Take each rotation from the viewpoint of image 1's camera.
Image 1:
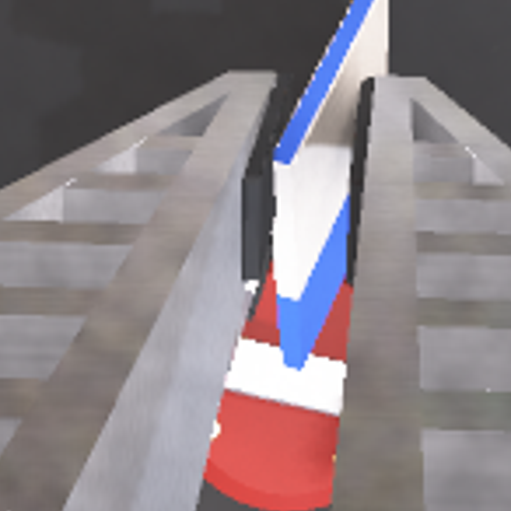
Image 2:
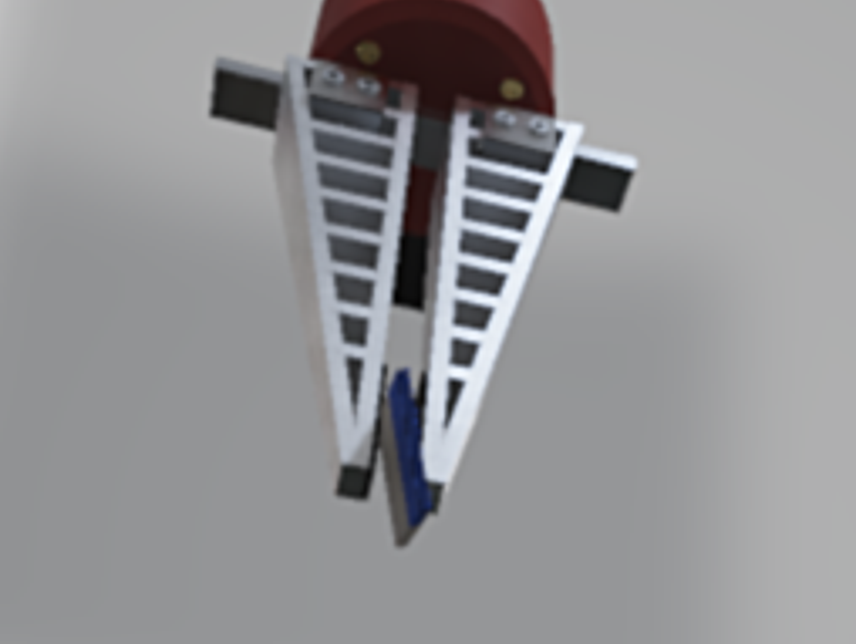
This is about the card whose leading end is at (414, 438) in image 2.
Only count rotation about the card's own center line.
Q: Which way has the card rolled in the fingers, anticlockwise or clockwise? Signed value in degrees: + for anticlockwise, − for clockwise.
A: -18

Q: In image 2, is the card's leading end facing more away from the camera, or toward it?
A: toward
